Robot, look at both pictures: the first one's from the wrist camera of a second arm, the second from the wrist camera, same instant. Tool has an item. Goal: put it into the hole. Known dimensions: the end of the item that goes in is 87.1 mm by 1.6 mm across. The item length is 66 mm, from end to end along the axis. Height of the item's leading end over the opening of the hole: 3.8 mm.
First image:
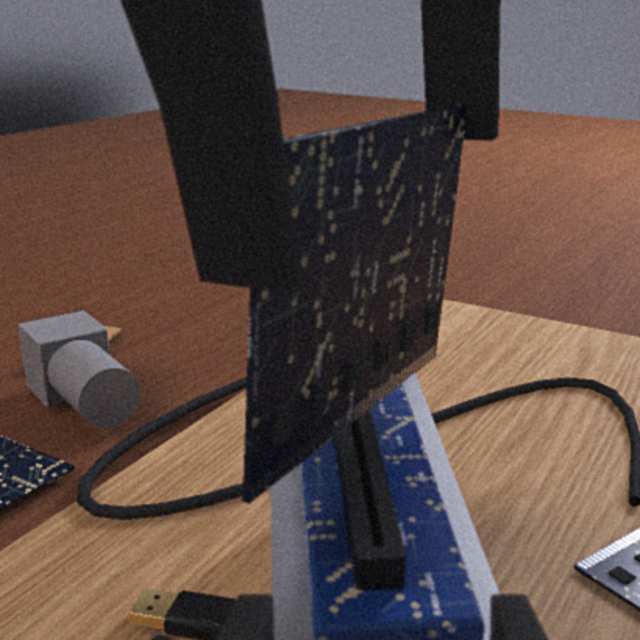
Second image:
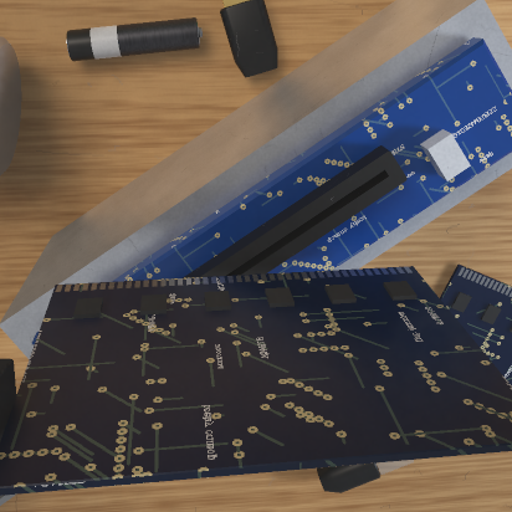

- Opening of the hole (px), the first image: [356, 431]
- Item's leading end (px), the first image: [356, 416]
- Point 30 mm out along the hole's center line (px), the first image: [359, 307]
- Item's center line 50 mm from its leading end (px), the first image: [376, 198]
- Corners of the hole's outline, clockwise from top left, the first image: [337, 357], [344, 357], [383, 540], [372, 541]
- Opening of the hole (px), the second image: [239, 271]
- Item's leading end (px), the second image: [239, 277]
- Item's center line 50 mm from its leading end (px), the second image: [269, 404]
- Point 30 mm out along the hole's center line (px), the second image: [248, 327]
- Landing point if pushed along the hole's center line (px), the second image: [238, 271]
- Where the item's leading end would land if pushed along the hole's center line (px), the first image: [356, 431]
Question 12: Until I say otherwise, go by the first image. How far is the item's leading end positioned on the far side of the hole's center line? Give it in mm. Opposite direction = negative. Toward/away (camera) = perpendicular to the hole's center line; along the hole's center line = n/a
0
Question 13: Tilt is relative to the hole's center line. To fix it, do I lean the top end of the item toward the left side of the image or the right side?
Left side
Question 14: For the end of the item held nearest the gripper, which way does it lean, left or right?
right
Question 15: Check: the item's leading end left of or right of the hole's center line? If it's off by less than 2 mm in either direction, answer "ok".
ok
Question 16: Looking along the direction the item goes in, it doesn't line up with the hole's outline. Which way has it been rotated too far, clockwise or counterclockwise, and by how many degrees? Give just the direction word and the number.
clockwise 33.8
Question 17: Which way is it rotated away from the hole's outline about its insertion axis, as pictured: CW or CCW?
CW
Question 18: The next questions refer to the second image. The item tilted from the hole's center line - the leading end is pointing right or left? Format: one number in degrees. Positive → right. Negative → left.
-1.6
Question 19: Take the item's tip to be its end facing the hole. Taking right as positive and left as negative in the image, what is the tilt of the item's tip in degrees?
-1.6°
